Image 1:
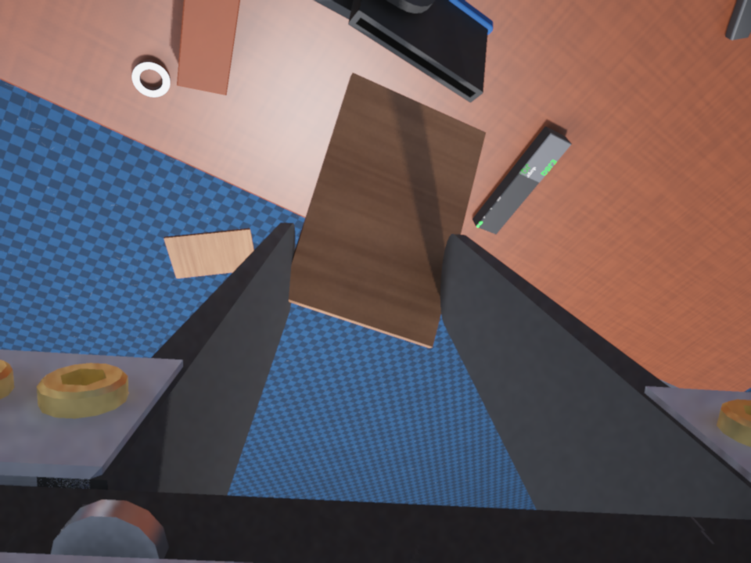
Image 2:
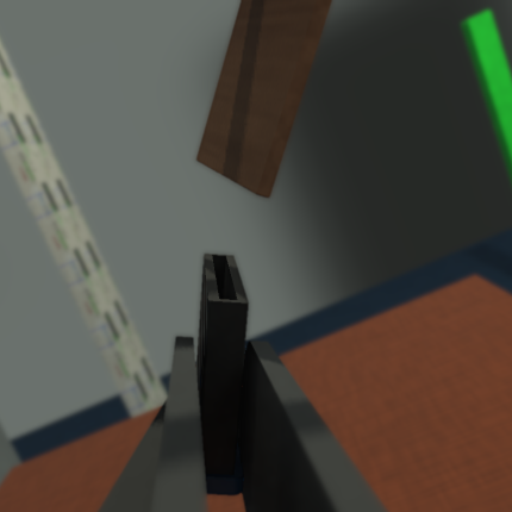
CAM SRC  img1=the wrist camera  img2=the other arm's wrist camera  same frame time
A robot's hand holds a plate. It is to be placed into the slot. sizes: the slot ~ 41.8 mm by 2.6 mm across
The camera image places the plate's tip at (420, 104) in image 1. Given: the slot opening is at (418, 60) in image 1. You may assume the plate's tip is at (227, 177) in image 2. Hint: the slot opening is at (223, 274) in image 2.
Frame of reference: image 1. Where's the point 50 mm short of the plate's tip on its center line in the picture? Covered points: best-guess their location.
(372, 272)
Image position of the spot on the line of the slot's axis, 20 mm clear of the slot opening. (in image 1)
(411, 114)
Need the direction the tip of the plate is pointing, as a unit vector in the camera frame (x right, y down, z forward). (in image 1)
[0.27, -0.94, 0.23]
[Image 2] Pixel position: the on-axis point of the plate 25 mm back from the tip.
(275, 15)
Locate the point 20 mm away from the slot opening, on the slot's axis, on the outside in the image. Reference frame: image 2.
(232, 148)
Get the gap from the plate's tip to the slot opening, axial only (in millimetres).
15.4 mm
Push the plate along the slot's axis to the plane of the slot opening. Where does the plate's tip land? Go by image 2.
(220, 271)
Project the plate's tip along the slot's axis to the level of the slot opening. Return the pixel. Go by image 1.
(425, 63)
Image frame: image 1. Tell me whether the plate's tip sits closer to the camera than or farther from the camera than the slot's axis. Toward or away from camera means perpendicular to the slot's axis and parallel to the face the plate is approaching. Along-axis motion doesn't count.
farther
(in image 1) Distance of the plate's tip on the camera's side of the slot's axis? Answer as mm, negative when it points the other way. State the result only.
-1.0
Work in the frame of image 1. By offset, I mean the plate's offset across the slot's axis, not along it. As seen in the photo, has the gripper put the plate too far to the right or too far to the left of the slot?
It has put it too far to the right.
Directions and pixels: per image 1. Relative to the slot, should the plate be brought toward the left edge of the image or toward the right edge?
It should be brought toward the left edge.
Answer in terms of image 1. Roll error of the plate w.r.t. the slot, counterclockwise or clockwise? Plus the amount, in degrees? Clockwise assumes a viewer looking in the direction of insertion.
counterclockwise, 12°
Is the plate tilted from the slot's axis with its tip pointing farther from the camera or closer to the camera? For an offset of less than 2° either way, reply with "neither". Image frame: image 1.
closer
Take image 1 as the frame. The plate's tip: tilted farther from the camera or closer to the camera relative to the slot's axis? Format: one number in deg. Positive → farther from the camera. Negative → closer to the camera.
-11
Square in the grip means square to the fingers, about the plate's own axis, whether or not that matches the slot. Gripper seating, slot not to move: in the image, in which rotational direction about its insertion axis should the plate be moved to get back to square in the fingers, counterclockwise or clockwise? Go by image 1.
Counterclockwise
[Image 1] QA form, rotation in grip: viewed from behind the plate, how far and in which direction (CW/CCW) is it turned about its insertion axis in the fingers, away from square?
15° CW
